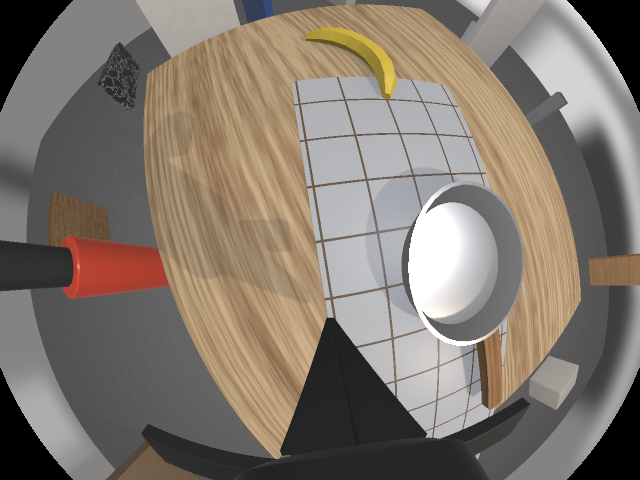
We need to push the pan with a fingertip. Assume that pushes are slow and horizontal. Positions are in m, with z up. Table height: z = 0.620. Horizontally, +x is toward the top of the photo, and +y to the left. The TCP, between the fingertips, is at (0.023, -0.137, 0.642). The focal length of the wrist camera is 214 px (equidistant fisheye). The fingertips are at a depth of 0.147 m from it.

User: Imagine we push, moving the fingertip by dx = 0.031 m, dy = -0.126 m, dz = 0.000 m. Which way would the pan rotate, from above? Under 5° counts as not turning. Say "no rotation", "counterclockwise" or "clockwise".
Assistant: no rotation
